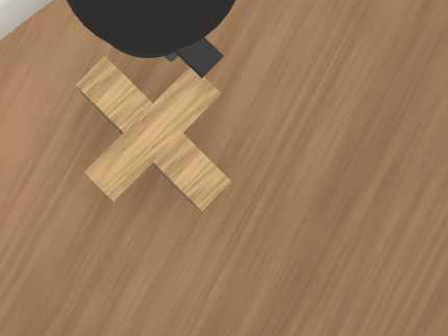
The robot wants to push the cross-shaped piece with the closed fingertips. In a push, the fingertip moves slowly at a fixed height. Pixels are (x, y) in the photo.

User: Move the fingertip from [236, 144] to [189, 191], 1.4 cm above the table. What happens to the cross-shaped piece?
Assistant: It slides, and turns clockwise by about 25° (seen from above).
